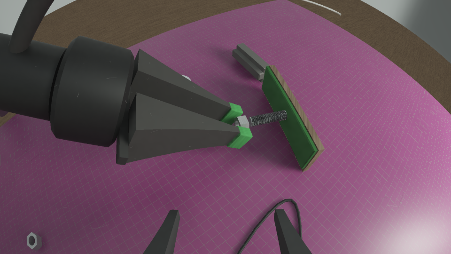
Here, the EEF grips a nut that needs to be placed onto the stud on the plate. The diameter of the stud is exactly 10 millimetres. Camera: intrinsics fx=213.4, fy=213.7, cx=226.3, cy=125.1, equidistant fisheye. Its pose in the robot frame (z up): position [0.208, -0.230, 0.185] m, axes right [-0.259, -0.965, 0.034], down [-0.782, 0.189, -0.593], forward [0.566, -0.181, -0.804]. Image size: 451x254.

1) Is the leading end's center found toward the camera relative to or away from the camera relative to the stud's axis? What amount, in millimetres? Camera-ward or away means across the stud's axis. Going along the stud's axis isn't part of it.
Hard to tell from this view: somewhere between 1.0 mm toward and 13.0 mm away. A closer look or another angle would help.

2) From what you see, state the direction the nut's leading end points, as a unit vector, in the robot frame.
[0.06, -1.00, -0.08]

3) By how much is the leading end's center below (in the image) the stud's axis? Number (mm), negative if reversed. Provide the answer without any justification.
1.6

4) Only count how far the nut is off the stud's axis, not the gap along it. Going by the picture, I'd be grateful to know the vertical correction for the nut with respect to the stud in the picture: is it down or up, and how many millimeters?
Up, 1.6 mm

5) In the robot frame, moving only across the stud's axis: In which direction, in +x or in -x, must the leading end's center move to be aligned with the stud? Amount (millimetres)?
0.0 mm

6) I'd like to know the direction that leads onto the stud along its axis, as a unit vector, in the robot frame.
[0.00, -1.00, 0.00]

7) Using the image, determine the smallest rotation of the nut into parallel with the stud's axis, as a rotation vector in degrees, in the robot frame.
[-5, 0, -3]
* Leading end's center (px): (245, 124)
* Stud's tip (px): (250, 121)
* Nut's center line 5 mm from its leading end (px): (240, 125)
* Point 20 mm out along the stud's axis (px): (229, 125)
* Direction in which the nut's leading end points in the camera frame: [0.94, -0.18, 0.28]
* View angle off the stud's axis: 73°
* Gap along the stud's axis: 4.0 mm
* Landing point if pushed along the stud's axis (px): (249, 123)
